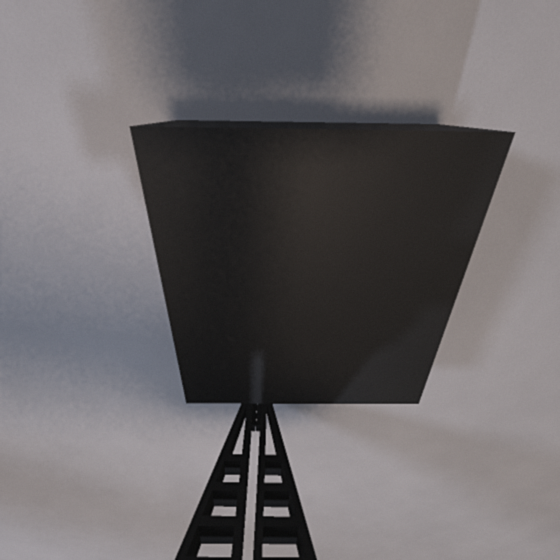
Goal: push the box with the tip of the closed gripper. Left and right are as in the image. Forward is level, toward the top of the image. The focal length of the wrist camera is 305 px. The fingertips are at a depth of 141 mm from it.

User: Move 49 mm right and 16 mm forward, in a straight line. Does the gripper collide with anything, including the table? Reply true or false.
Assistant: false

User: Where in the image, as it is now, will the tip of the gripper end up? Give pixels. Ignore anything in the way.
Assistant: (368, 373)

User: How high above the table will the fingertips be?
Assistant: 8 mm

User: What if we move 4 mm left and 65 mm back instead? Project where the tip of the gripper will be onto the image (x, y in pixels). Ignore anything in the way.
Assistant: (254, 477)

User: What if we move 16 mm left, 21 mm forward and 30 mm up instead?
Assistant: (203, 431)

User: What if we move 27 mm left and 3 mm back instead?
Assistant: (199, 404)

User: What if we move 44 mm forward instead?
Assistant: (252, 322)
